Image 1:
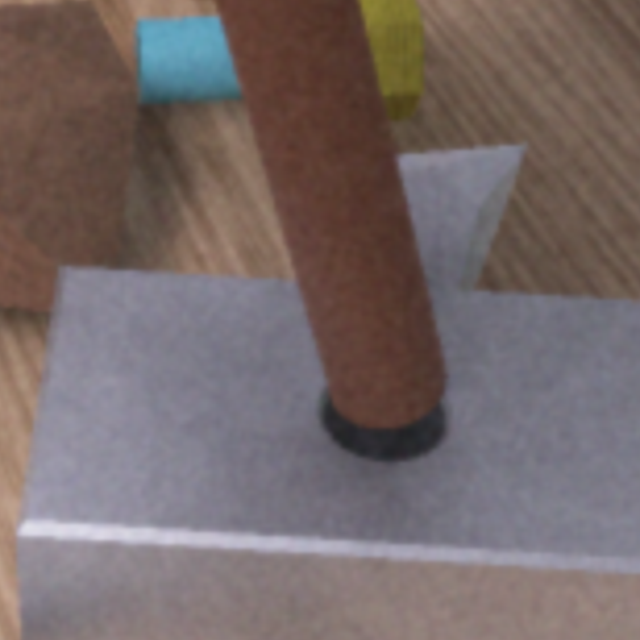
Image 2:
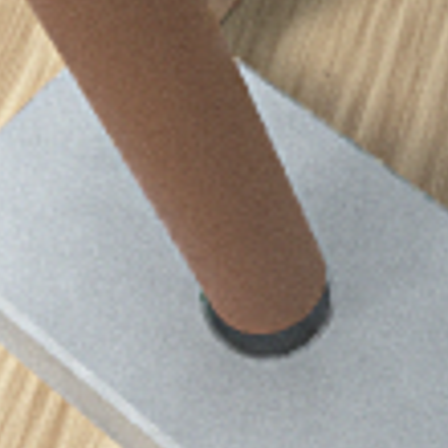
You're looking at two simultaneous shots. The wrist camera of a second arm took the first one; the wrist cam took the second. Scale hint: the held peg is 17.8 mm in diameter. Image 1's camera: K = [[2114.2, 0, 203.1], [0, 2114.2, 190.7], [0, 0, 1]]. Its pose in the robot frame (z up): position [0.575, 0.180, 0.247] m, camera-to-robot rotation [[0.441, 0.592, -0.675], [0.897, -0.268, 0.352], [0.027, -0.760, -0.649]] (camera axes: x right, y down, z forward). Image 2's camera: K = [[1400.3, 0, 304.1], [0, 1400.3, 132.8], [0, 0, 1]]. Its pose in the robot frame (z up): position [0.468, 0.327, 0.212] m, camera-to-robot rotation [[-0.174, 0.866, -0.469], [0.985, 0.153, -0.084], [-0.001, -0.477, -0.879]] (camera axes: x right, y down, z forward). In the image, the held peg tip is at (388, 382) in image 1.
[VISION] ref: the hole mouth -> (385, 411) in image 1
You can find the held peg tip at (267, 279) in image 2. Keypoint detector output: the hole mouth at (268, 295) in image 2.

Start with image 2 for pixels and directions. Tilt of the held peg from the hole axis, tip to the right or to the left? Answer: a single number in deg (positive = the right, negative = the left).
13
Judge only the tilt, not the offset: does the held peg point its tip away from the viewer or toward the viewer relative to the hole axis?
toward
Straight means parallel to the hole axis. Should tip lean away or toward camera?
away
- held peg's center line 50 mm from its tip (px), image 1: (324, 138)
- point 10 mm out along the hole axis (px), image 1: (390, 365)
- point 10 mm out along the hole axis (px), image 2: (266, 269)
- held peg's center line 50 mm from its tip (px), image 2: (160, 76)
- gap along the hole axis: 6.3 mm
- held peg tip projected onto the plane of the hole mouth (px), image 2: (268, 295)
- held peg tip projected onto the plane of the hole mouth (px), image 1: (385, 411)
